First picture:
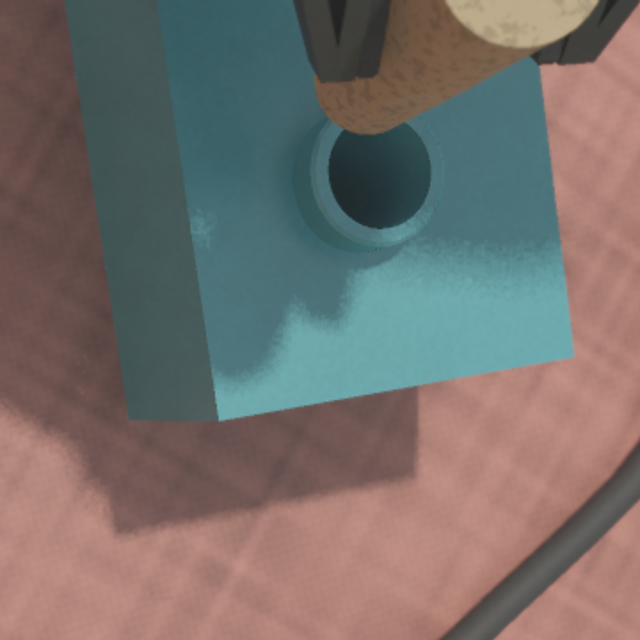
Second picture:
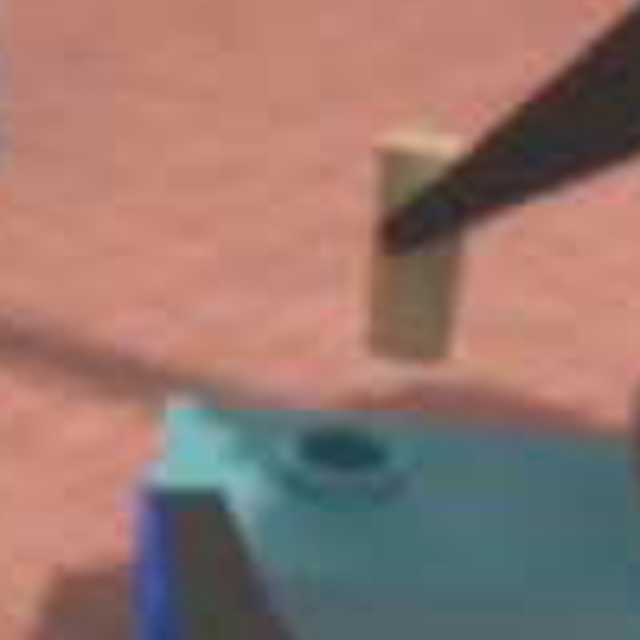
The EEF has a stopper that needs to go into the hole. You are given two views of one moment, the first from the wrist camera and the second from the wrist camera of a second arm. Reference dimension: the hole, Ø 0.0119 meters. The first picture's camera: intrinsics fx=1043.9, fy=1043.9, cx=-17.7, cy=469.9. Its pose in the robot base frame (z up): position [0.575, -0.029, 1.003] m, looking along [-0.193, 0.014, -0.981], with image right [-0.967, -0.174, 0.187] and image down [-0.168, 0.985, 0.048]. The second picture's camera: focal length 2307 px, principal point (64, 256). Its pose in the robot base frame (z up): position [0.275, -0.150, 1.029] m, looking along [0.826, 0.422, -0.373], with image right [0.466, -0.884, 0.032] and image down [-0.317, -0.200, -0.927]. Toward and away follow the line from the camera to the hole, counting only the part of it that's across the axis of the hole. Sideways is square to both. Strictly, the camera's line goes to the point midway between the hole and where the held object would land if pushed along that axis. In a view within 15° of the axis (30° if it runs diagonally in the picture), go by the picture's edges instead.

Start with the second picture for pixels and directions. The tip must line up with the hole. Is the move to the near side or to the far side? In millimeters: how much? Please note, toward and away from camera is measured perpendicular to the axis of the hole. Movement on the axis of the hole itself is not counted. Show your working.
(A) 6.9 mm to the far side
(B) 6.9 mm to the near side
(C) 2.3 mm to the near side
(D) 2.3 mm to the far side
The second picture: tip at (406, 354), hole at (341, 450)
The first picture: tip at (368, 79), hole at (380, 171)
Let g be the gap along the axis, d the offset away from the second picture's camera, and s the offset to the right in the second picture
s ≈ 6.9 mm
In the second picture it looks 12.6 mm out along the axis: 0.9 g + 0.44 d - 0.01 s = 12.6
In the first picture it looks 1.7 mm out along the axis: 0.55 g - 0.81 d + 0.21 s = 1.7
Solving: g = 10.7 mm, d = 6.9 mm
Answer: B
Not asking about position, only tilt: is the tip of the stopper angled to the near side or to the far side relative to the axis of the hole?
near side
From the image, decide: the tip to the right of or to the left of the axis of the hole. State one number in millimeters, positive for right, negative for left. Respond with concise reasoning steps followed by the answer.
Tip at (406, 354), hole at (341, 450)
Gap along the axis ≈ 10.6 mm
Pushed straight in, it lands at (399, 431)
Its miss has a component of 55.7 px right
Scale that way ≈ 8.11 px/mm
Offset = 55.7 / 8.11 = 6.9 mm
Answer: +6.9
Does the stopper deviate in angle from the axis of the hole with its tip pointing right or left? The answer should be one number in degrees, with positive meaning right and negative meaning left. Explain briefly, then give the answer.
Tip at (406, 354)
20 mm back along its center line: (423, 196)
If it were straight, that would be at (421, 203)
The difference has a component of 1.7 px right
At about 8.33 px/mm, that's 1.7 / 8.33 = 0.2 mm
Its rear end leans asin(0.2 / 20) = 1° that way, so its tip points left
Answer: -1
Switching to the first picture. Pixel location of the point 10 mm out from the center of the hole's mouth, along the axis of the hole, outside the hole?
(438, 147)
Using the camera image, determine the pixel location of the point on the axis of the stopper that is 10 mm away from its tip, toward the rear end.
(415, 41)
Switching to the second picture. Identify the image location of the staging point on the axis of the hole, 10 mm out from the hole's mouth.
(348, 377)
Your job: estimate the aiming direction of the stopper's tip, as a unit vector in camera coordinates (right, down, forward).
[-0.07, 0.97, 0.22]
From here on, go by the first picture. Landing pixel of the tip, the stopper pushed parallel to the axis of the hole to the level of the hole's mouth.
(311, 111)
